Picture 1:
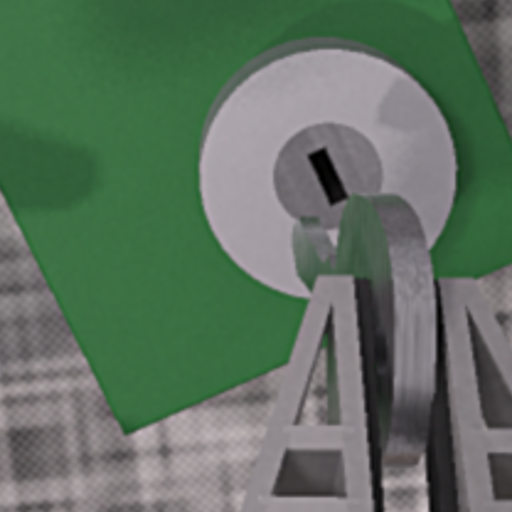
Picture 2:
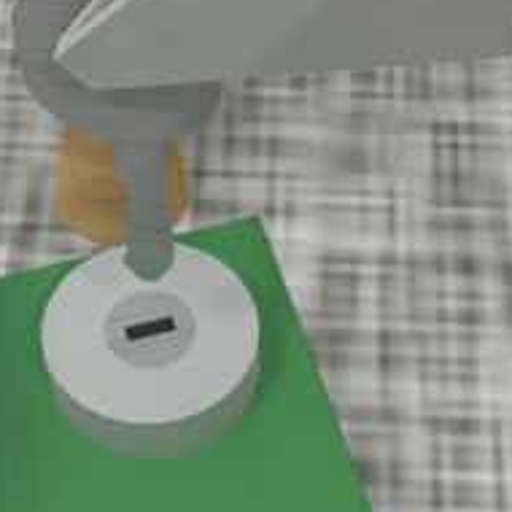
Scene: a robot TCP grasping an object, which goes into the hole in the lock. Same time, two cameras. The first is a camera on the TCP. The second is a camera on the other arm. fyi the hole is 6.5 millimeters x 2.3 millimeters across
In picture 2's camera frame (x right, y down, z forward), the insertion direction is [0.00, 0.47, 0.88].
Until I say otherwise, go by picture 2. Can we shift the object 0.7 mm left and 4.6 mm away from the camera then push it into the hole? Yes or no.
No. Tilt the object's tail end 7 degrees toward the camera, pivoting on its leading end. Twist it 26 degrees counterclockwise, as seen from its tail end. Then make that move, and push it straight in.
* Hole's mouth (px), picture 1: (327, 176)
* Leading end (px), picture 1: (301, 237)
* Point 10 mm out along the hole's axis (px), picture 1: (336, 198)
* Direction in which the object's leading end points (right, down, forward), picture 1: [-0.10, -0.14, 0.99]
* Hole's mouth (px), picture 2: (150, 329)
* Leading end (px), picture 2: (149, 274)
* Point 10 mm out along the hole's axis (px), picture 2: (145, 284)
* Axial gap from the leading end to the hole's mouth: 18.3 mm
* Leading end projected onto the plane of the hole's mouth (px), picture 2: (158, 357)
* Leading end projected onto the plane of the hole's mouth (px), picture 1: (289, 192)
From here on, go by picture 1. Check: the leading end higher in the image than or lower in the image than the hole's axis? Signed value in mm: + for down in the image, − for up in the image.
1.9
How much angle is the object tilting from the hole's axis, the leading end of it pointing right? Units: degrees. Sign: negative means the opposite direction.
-7
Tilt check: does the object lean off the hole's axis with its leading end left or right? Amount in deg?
7 degrees left
